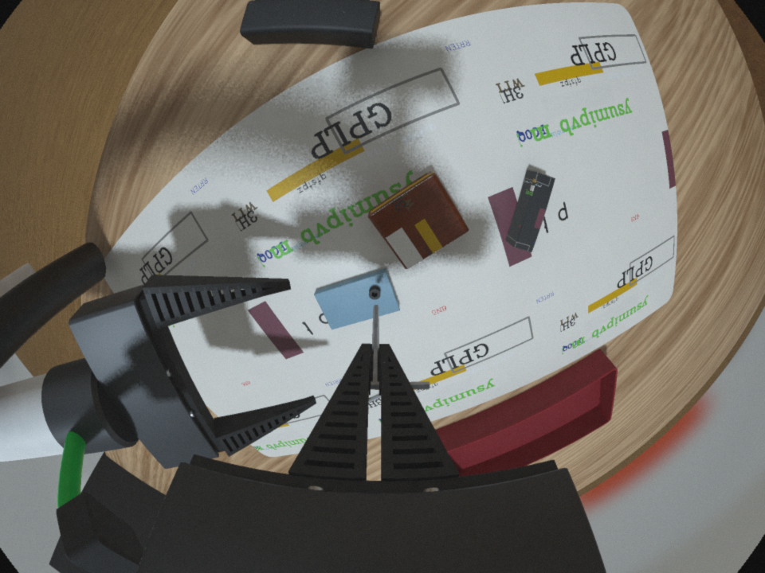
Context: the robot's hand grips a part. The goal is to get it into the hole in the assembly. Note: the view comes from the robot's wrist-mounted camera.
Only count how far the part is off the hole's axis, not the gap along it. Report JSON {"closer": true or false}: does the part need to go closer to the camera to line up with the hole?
{"closer": false}
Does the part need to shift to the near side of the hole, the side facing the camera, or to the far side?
far
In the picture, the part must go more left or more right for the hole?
More left
